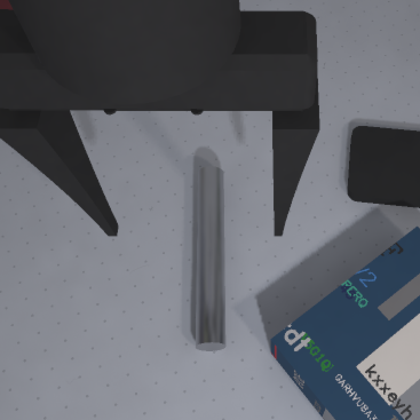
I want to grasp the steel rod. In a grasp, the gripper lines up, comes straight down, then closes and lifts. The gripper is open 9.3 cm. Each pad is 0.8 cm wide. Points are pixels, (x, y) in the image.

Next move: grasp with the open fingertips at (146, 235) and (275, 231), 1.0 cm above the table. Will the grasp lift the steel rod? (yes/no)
yes
